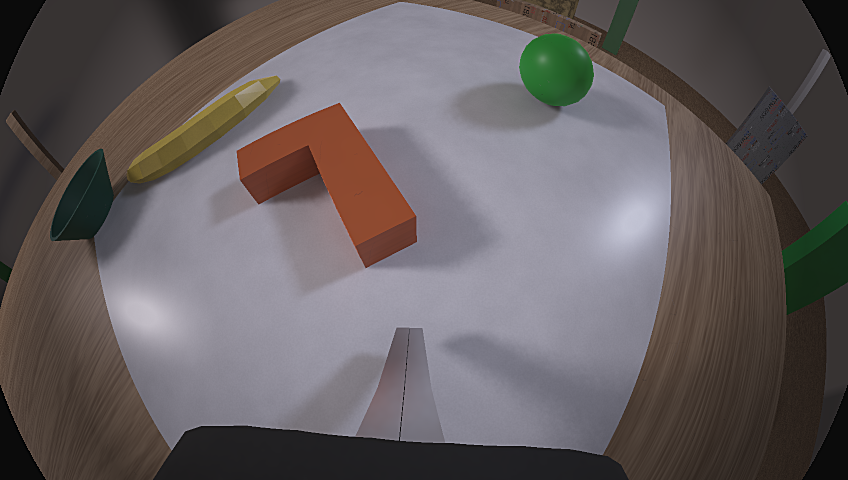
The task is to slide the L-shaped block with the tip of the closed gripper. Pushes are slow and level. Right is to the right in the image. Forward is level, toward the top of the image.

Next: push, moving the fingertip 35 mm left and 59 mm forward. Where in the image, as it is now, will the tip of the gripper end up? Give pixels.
(338, 202)

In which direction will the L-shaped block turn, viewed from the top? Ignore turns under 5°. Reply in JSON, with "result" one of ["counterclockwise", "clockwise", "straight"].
{"result": "straight"}

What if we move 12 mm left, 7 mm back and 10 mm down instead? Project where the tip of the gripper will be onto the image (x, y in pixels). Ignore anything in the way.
(380, 353)
